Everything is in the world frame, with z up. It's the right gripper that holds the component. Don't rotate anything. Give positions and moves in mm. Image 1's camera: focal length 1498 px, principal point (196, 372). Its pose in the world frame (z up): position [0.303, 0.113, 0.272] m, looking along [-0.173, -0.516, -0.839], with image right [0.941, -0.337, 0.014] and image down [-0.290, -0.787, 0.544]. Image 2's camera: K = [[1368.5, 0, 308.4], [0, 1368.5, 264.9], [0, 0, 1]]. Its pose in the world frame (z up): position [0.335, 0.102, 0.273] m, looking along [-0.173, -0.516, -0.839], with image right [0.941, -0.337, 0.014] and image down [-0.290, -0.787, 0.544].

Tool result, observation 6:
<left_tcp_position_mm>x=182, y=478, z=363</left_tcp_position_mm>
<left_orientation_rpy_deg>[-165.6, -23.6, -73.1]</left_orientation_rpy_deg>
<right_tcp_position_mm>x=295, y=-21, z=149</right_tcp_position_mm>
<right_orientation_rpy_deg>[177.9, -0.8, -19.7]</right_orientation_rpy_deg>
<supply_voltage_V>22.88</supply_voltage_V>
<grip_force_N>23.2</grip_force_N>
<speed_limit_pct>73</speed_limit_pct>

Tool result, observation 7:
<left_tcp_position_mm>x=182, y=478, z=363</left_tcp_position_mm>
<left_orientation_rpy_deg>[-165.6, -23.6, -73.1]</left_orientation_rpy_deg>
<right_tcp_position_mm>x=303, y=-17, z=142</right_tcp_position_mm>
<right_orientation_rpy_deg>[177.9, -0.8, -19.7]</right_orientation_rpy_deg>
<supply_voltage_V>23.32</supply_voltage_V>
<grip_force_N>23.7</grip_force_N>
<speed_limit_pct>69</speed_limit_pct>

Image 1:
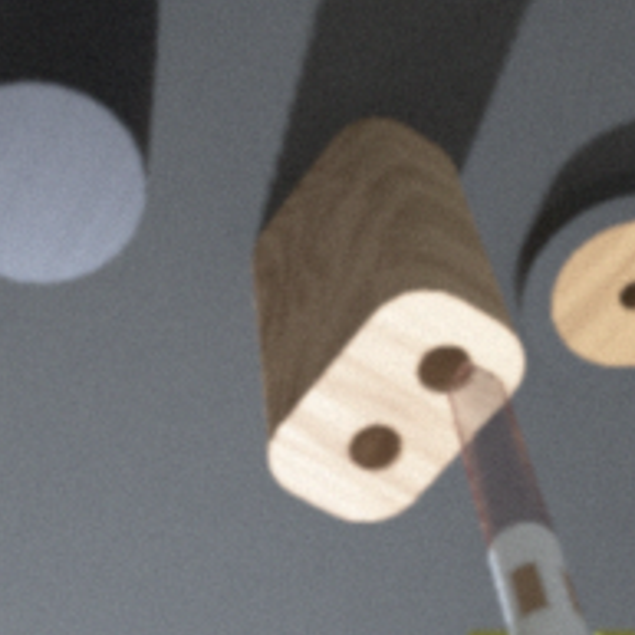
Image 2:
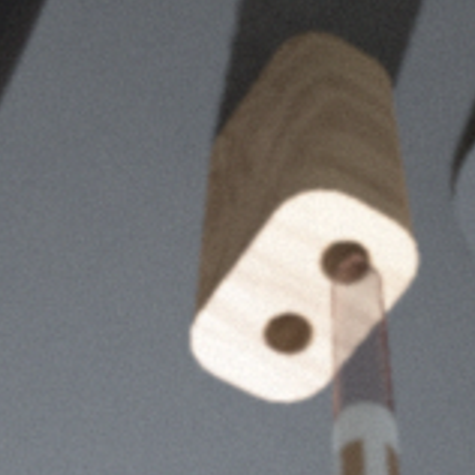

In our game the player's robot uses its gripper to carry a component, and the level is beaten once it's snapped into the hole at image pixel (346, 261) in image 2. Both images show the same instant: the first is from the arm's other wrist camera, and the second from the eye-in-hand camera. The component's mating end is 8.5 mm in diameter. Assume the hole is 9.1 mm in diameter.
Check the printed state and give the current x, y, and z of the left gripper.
x=182, y=478, z=363
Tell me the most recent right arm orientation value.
[177.9, -0.8, -19.7]
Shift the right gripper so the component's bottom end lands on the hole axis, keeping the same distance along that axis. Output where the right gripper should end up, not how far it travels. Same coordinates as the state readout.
x=300, y=-24, z=142
